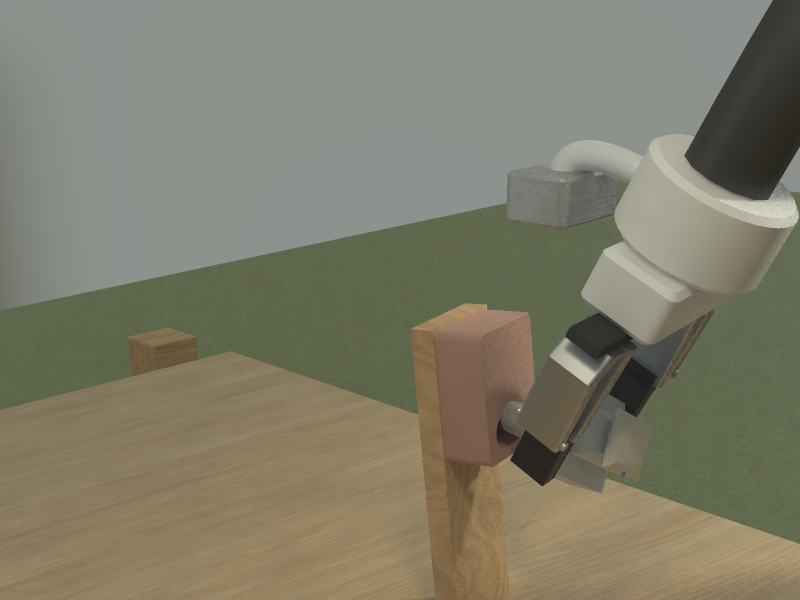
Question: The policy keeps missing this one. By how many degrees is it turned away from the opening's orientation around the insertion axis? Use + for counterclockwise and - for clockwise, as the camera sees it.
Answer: -30°

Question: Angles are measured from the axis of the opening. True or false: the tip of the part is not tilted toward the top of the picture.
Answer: False

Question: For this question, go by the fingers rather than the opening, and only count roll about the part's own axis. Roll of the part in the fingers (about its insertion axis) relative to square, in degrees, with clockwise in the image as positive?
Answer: 31°

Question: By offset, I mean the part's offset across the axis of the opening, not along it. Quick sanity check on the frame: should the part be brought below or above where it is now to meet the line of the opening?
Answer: Below

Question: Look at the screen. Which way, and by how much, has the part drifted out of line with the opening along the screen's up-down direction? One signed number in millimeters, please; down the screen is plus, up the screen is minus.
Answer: -4.1 mm

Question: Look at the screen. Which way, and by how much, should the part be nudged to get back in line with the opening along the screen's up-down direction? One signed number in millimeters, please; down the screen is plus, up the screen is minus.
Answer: +4.1 mm
